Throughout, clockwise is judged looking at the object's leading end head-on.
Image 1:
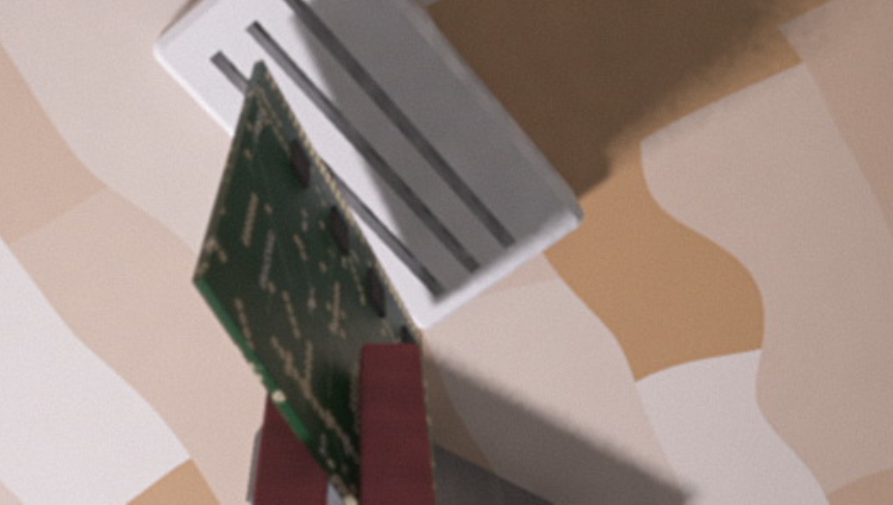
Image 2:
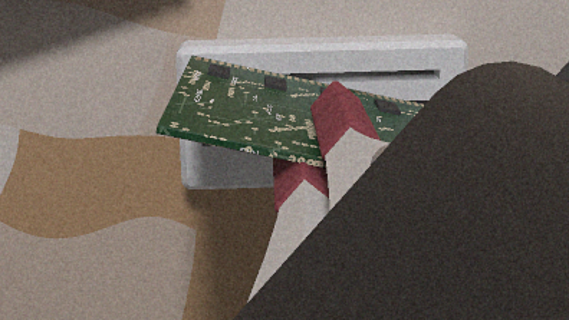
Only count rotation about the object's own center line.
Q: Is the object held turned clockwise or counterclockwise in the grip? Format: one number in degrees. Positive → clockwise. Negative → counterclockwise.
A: 27
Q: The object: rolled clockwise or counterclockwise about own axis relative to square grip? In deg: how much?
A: clockwise, 27°
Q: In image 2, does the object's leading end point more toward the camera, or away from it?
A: away
